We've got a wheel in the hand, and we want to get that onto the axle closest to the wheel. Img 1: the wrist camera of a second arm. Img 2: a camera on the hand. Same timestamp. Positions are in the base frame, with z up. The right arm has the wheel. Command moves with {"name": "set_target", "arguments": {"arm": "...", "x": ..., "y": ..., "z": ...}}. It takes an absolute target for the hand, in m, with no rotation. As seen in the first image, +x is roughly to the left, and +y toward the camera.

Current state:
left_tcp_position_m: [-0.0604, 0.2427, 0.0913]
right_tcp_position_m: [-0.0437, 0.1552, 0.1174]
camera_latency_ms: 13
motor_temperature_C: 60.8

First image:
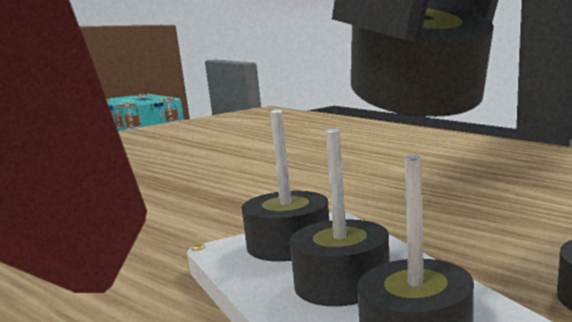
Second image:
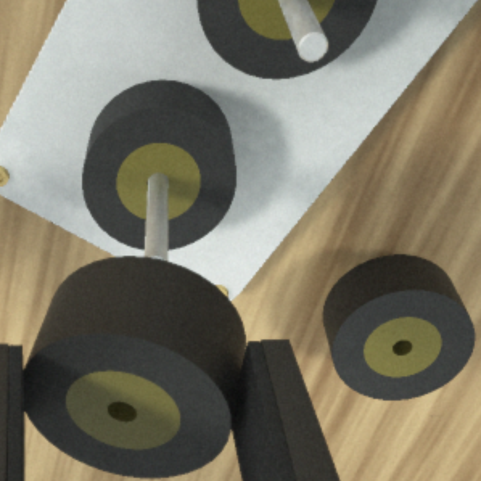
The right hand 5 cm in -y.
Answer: {"name": "set_target", "arguments": {"arm": "right", "x": -0.0437, "y": 0.1052, "z": 0.1174}}
